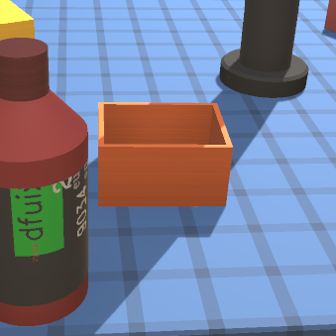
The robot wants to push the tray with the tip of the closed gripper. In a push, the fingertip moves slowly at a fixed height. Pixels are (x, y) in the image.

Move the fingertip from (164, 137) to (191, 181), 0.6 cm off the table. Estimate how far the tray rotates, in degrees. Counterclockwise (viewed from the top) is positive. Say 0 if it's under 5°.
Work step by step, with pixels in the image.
In the image, it goes mostly down.
The center of mass is at (159, 157). Projected to the push's height, it's at (158, 173).
The push's line passes right of the center of mass.
Pushing down, right of the center of mass, turns it clockwise.
Answer: -41
